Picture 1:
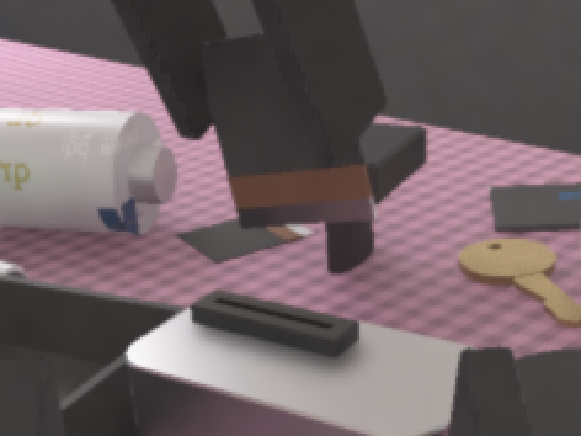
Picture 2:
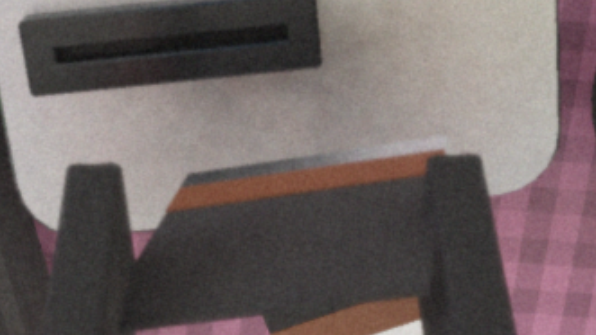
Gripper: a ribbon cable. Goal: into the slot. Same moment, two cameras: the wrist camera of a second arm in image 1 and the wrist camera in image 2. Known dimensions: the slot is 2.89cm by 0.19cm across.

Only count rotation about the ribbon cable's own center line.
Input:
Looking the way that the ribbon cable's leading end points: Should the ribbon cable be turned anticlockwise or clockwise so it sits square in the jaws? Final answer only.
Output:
clockwise
